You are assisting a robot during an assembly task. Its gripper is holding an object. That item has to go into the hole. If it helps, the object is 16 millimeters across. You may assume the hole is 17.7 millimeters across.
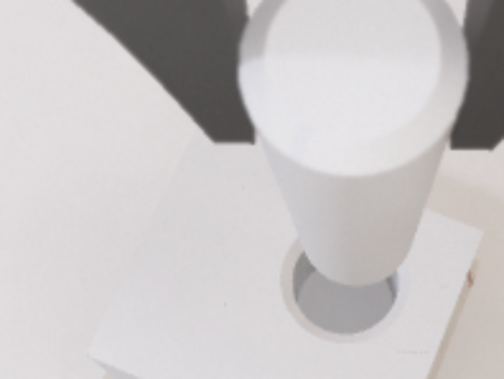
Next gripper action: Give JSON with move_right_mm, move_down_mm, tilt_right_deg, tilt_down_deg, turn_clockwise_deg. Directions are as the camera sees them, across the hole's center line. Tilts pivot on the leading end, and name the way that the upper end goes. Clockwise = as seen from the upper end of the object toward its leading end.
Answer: {"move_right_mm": -1.7, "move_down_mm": 0.6, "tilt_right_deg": 1, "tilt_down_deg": -8, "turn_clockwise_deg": 0}

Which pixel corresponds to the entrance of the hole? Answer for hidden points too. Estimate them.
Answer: (345, 279)

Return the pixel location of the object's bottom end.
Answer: (356, 231)

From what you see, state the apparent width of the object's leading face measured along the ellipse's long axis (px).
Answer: 84

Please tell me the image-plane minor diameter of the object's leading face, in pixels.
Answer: 82

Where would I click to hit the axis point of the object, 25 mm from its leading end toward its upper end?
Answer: (356, 201)

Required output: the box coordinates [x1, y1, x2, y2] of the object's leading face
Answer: [315, 190, 398, 273]

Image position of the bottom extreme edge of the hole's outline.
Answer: (345, 332)

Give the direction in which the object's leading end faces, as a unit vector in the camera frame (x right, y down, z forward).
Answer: [0.05, 0.18, 0.98]

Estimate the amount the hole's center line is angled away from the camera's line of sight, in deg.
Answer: 14

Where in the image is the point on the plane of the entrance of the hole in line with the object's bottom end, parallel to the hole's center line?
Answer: (355, 275)

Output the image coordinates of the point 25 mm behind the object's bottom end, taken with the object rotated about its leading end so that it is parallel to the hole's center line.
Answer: (358, 171)
